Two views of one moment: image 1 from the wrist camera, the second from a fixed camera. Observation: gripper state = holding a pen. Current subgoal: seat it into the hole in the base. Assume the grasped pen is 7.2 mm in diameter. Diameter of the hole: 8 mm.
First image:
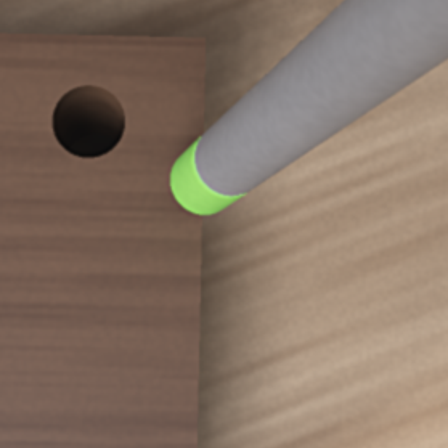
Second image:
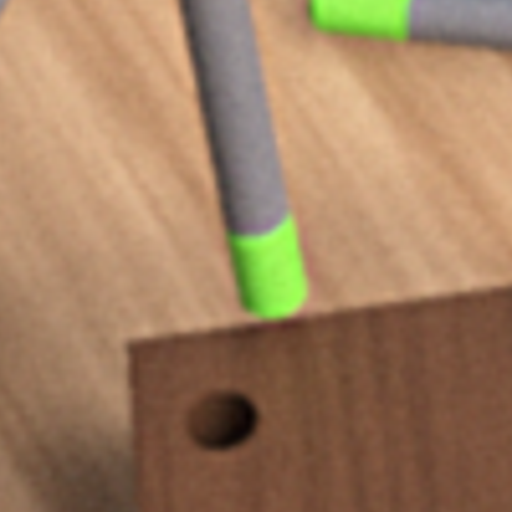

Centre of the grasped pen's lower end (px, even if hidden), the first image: (202, 182)
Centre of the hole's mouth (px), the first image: (88, 121)
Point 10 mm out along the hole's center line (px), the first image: (84, 99)
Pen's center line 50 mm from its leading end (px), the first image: (362, 54)
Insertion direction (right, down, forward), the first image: [0.00, 0.03, 1.00]
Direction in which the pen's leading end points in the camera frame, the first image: [-0.18, 0.03, 0.98]
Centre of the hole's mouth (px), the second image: (221, 420)
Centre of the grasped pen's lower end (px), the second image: (273, 301)
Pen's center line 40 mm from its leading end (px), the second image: (216, 14)
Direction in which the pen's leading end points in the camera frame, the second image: [0.07, 0.79, 0.62]
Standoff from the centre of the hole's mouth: 3.4 mm
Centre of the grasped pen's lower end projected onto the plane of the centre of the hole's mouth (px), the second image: (277, 320)
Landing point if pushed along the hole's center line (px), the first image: (200, 187)
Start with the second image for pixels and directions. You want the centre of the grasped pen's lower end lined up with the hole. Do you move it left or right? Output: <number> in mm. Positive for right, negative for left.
-8.2
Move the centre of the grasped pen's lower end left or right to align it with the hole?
Left
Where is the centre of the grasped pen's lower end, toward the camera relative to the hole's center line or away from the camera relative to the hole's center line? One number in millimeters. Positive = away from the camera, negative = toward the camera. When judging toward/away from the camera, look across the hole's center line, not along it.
+11.6
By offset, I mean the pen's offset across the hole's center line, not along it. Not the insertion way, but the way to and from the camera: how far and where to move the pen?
11.6 mm closer to the camera
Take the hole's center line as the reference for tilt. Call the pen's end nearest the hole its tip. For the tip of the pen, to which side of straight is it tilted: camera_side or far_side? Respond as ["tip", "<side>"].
["tip", "camera_side"]
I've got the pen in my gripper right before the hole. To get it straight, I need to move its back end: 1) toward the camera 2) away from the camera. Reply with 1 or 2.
1
